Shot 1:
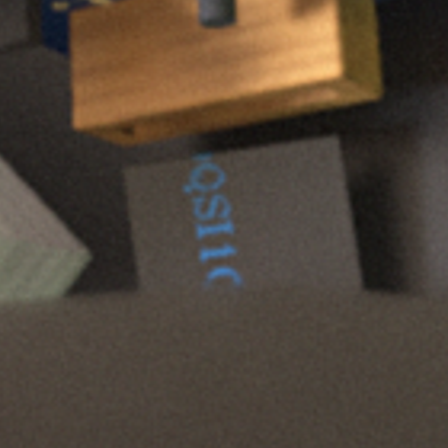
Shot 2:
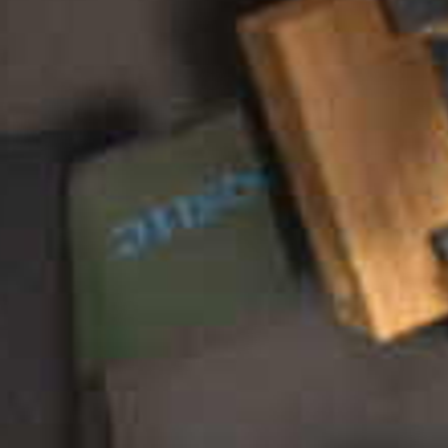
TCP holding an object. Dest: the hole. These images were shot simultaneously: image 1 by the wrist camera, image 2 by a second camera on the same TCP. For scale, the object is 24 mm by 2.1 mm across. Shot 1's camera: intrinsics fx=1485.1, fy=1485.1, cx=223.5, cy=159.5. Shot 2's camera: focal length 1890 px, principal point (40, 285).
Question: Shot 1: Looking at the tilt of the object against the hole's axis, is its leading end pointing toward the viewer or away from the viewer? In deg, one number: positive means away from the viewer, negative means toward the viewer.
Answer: -4
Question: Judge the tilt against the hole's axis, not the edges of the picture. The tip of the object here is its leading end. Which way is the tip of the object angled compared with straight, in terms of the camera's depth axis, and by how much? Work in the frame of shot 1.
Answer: Toward the camera, 4°
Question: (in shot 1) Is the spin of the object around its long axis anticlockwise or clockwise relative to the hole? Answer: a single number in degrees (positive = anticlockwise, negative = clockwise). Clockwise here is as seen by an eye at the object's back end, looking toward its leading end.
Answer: -26
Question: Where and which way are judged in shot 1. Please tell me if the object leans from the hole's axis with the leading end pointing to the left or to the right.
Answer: left
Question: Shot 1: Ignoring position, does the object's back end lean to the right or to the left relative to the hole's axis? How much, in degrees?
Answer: right, 5 deg
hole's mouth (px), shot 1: (225, 113)
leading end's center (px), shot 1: (230, 151)
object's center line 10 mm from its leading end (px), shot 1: (243, 240)
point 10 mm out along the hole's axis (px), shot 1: (231, 201)
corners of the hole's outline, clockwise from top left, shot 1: (114, 129), (325, 87), (342, 96), (134, 137)
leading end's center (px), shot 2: (266, 194)
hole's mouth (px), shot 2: (307, 182)
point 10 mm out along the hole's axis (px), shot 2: (217, 220)
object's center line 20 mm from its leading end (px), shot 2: (82, 275)
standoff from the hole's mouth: 4.2 mm
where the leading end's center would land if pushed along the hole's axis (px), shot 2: (303, 178)
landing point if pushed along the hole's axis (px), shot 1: (227, 115)
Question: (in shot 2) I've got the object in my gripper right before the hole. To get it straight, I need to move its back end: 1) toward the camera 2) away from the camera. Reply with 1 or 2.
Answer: 1
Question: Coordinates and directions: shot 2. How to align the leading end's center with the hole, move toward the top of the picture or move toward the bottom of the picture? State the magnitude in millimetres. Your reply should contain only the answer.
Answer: down, 0.5 mm
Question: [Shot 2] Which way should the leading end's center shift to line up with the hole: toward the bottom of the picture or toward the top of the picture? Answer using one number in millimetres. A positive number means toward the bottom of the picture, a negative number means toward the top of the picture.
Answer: 0.5
